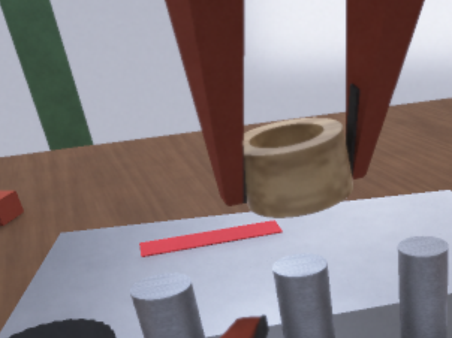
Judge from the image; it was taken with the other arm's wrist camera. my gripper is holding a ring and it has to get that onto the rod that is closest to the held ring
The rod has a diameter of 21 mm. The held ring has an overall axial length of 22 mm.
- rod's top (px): (300, 264)
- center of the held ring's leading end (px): (301, 195)
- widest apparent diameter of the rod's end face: 55 px
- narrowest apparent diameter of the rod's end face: 23 px
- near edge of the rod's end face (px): (301, 276)
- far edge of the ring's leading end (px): (298, 177)
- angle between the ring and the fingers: 18.7°
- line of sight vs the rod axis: 65.2°

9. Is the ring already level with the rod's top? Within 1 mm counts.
no
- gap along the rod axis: 27.5 mm
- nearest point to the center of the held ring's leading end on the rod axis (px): (291, 195)
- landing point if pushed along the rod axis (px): (309, 264)

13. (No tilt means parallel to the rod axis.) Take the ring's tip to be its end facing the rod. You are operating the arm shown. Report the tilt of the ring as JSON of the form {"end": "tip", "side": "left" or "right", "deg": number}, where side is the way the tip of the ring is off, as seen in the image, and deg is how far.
{"end": "tip", "side": "right", "deg": 6.6}

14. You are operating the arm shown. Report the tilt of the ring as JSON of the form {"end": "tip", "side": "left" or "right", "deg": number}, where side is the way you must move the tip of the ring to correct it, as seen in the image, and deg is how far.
{"end": "tip", "side": "left", "deg": 6.6}
